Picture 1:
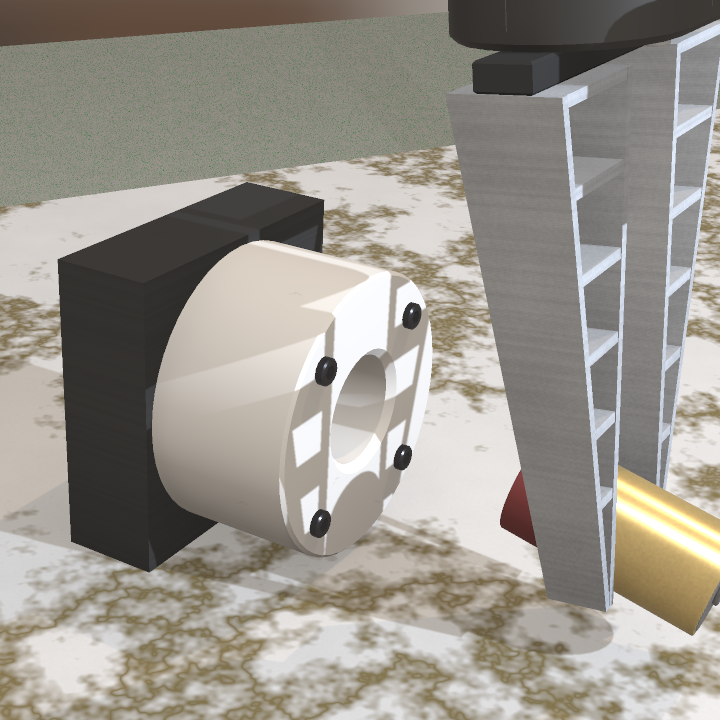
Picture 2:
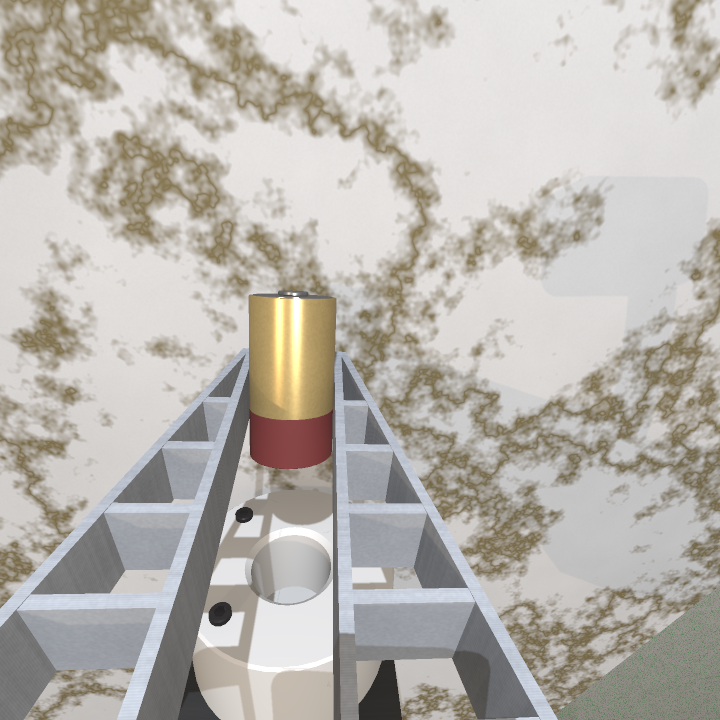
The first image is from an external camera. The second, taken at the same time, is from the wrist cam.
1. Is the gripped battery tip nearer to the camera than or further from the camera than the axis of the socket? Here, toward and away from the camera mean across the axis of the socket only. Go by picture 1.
further

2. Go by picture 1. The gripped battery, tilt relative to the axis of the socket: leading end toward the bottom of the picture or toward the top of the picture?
up

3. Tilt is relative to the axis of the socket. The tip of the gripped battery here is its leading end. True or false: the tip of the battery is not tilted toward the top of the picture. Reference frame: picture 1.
False

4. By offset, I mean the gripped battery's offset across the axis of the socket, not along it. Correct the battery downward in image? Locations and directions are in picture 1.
No

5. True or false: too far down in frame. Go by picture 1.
True

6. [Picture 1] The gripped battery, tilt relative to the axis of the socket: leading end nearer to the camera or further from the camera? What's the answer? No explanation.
nearer
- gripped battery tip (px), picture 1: [527, 478]
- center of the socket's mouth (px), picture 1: [364, 411]
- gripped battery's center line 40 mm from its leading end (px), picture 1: [680, 563]
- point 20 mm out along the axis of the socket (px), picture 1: [435, 433]
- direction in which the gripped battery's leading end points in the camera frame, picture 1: [-0.83, -0.45, 0.33]
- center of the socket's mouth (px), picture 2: [291, 562]
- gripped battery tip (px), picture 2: [291, 452]
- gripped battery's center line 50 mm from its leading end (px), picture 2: [293, 295]
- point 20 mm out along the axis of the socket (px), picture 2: [291, 520]
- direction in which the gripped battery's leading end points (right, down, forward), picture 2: [-0.04, 0.98, 0.19]
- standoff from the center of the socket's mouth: 45 mm
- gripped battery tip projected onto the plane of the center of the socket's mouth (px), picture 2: [291, 551]
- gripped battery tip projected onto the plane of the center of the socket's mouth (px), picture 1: [364, 428]

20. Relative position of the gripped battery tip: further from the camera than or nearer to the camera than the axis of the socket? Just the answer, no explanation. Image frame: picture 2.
further

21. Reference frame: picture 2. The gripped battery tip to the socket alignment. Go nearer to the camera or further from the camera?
nearer

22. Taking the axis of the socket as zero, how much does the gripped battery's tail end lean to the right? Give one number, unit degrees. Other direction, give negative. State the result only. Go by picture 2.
+1
